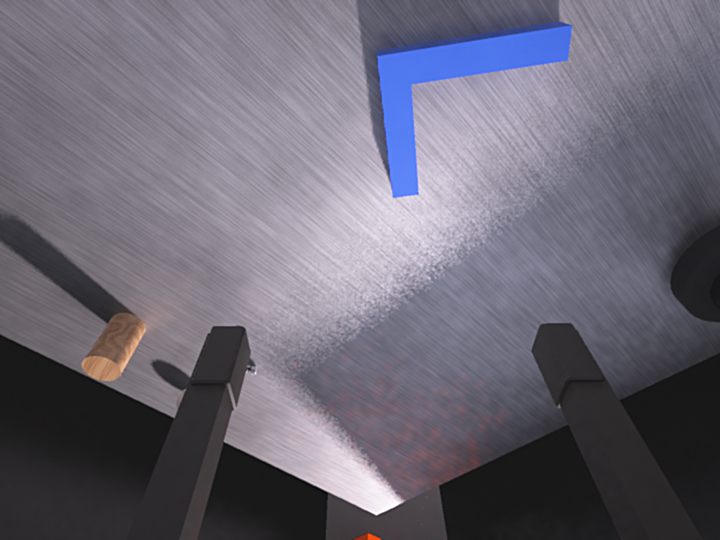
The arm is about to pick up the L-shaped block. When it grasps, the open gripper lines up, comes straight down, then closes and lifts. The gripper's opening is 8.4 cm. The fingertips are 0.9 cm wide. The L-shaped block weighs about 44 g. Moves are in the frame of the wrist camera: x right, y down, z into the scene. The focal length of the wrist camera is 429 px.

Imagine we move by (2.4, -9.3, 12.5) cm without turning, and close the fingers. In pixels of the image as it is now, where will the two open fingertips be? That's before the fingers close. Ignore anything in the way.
(344, 146) and (488, 145)

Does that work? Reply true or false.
false

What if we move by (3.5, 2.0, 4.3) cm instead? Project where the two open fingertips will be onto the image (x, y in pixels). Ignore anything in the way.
(364, 374) and (577, 372)
